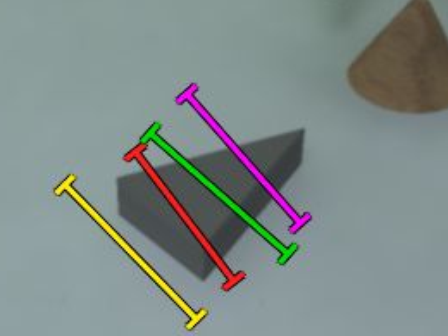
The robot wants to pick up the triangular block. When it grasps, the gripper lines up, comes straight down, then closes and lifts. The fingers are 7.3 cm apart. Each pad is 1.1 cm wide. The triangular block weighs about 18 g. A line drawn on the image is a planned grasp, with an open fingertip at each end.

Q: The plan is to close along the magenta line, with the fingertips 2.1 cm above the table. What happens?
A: A finger catches its edge, and pushes it aside.
